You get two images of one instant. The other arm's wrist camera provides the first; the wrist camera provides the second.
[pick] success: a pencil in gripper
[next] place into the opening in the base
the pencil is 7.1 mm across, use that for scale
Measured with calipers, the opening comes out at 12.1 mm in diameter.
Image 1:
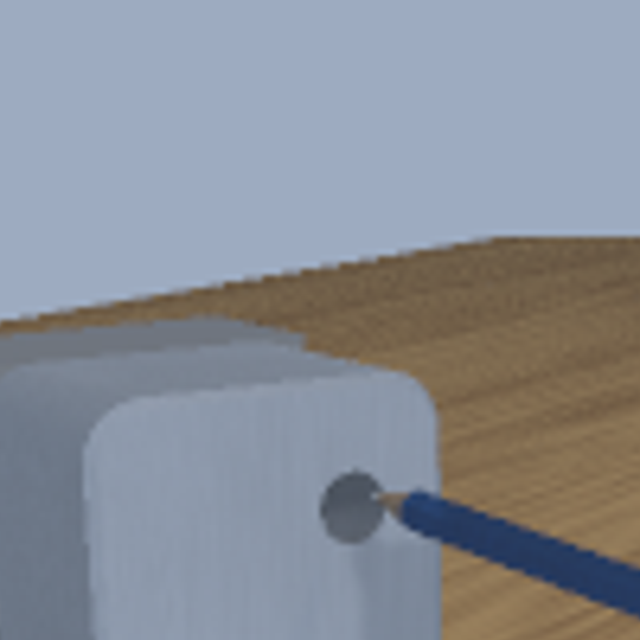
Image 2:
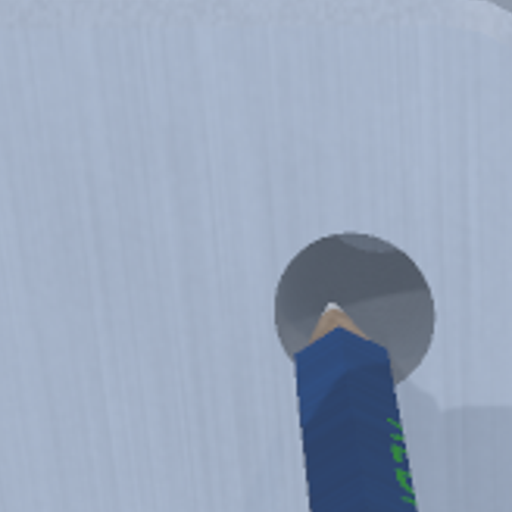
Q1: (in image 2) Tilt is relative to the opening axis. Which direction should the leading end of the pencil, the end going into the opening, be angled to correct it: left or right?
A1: right
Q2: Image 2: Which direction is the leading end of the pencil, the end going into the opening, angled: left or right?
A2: left
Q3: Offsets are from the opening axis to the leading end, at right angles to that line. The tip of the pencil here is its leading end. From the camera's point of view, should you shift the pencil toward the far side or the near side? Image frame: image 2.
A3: The far side
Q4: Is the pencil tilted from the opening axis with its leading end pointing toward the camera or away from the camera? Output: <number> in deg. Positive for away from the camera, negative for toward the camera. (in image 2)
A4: -2.5
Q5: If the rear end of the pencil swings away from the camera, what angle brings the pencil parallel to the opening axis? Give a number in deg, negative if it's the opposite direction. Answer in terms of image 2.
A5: -2.5
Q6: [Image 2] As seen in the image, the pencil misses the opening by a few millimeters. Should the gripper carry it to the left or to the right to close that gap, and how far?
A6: To the right, 1.7 mm
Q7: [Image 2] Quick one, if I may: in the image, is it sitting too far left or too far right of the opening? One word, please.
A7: left
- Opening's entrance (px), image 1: [353, 508]
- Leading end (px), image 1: [373, 495]
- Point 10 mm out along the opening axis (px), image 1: [382, 518]
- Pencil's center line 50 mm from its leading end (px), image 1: [580, 571]
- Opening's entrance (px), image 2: [354, 315]
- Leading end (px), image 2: [331, 307]
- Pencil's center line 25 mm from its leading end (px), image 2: [357, 475]
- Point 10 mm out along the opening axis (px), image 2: [346, 365]
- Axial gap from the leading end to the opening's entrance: 0.89 cm
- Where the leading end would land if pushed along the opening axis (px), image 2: [340, 265]
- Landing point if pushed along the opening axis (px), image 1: [348, 486]
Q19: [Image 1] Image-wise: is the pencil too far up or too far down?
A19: Too far up
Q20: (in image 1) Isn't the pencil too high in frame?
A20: Yes
